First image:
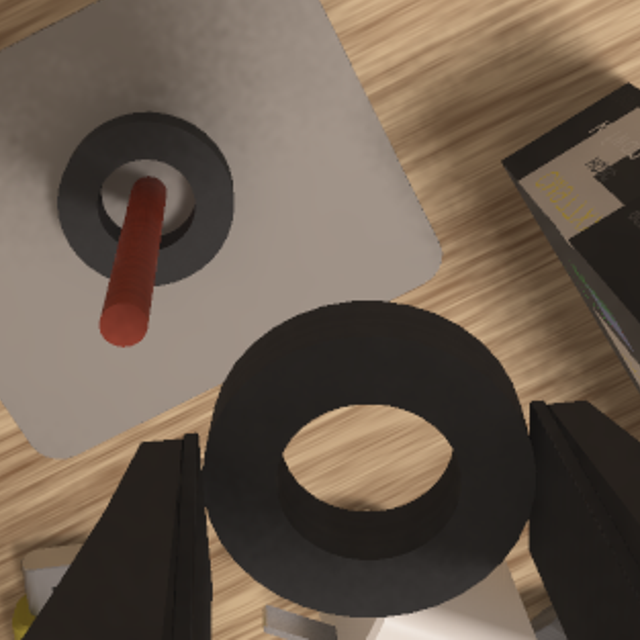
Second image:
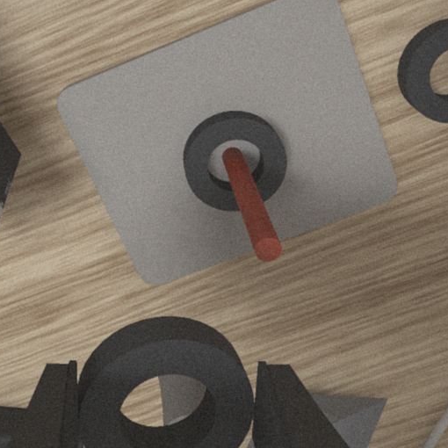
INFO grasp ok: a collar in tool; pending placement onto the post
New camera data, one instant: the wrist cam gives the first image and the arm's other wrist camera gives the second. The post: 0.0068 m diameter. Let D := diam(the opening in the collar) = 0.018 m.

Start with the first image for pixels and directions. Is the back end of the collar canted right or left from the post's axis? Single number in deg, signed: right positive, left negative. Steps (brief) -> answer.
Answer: Leading end at (367, 439)
10 mm back along its center line: (369, 501)
If it were straight, that would be at (381, 496)
The difference has a component of 11.9 px left
At about 10.47 px/mm, that's 11.9 / 10.47 = 1.1 mm
Its back end leans asin(1.1 / 10) = 6° that way, so its leading end points right
Answer: -6
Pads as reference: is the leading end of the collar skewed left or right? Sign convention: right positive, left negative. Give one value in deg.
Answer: 7
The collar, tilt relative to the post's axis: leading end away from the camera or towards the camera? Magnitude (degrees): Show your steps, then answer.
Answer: Leading end at (367, 439)
10 mm back along its center line: (369, 501)
If it were straight, that would be at (381, 496)
The difference has a component of 4.4 px away from the camera
At about 9.15 px/mm, that's 4.4 / 9.15 = 0.5 mm
Its back end leans asin(0.5 / 10) = 3° that way, so its leading end points towards the camera
Answer: 3° towards
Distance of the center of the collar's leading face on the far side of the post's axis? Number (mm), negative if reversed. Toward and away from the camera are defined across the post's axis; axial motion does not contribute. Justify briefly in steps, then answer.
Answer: The first image: leading end at (367, 439), post at (123, 325)
The second image: leading end at (160, 388), post at (268, 249)
Let g be the gap along the axis, d the offset away from the first image's camera, and s the offset to the right in the first image
s ≈ 28.7 mm
In the first image it looks 7.6 mm out along the axis: 0.44 g + 0.88 d - 0.19 s = 7.6
In the second image it looks 17.7 mm out along the axis: 0.55 g - 0.75 d - 0.36 s = 17.7
Solving: g = 42.3 mm, d = -6.3 mm
Answer: -6.3
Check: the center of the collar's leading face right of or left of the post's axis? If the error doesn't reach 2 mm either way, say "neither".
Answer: Right
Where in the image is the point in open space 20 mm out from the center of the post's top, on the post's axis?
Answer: (109, 397)
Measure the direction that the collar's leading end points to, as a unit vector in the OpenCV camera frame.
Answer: [0.01, -0.33, 0.94]
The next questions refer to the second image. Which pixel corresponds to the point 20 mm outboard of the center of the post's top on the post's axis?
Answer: (287, 297)
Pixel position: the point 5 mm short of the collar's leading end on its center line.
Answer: (165, 406)
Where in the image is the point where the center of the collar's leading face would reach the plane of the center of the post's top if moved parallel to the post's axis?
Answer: (151, 266)
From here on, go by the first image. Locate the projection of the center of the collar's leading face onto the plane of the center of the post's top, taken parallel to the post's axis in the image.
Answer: (327, 276)
